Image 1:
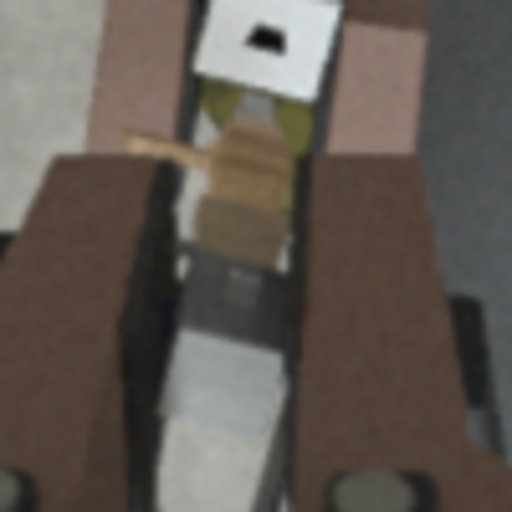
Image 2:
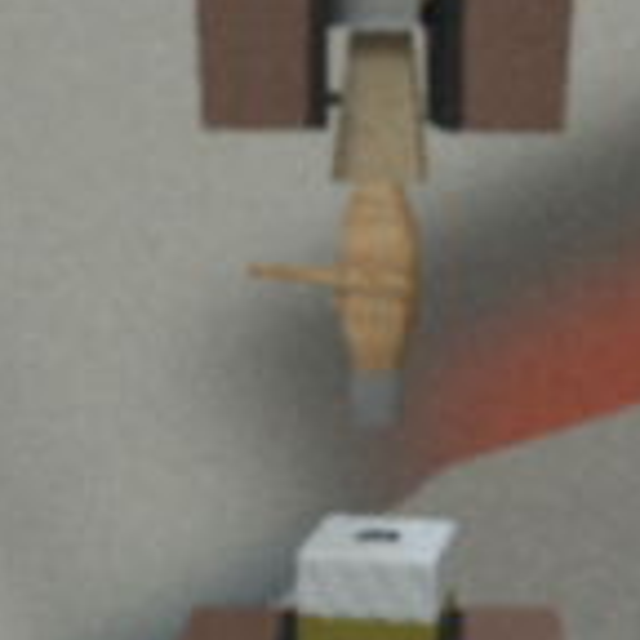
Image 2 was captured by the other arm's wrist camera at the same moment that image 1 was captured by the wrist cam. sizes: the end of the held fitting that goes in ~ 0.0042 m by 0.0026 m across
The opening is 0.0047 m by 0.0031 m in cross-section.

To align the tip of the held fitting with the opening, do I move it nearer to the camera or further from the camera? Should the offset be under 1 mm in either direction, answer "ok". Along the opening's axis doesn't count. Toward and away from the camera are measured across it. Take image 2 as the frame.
Further
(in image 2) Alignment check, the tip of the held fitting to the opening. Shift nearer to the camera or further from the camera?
Further
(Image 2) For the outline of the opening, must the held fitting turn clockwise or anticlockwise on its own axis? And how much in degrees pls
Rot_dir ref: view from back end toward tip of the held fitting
Unclear from this view: somewhere between 6.0° clockwise and 28.0° anticlockwise. A closer look or another angle would help.
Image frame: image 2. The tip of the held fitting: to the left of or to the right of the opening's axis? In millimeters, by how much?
0 mm
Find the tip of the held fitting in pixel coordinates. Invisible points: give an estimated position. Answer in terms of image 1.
[257, 105]
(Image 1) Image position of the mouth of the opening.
[267, 38]
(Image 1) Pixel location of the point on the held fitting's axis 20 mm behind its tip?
[245, 200]
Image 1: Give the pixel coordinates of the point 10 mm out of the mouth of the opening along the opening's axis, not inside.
[261, 77]
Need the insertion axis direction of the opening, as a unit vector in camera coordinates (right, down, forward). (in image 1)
[0.04, -0.26, 0.96]
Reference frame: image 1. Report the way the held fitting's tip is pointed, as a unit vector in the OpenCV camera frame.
[0.04, -0.26, 0.96]
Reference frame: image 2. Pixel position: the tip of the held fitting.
[377, 424]
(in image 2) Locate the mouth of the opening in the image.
[378, 535]
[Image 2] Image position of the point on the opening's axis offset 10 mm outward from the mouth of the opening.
[379, 435]
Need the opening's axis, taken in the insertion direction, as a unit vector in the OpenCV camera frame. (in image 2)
[-0.02, 0.99, 0.11]
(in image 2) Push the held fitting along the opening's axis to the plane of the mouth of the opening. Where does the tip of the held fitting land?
[376, 543]
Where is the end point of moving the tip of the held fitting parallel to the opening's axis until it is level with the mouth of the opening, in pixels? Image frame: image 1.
[263, 59]
